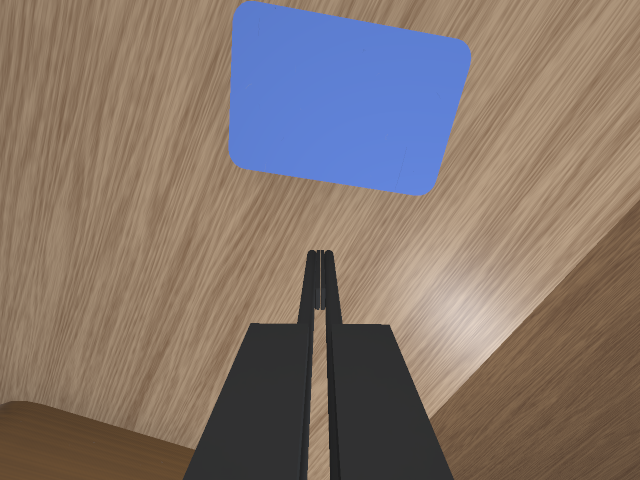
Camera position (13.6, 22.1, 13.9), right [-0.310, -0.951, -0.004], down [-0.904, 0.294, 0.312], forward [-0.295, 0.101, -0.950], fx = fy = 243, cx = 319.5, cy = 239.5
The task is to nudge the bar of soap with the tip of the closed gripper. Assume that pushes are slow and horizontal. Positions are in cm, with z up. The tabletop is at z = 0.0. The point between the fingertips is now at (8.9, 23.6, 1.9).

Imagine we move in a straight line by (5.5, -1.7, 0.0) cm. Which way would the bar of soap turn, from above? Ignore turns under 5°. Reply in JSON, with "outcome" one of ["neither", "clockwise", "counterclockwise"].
{"outcome": "clockwise"}
